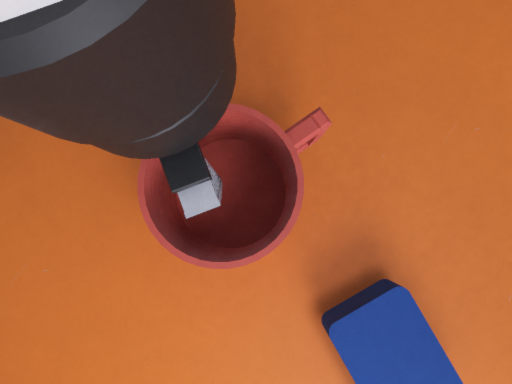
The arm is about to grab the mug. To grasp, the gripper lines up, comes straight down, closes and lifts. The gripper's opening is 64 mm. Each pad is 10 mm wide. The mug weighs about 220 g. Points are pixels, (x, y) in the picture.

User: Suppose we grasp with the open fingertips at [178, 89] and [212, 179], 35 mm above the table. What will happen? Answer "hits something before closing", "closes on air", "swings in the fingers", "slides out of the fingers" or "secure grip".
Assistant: secure grip
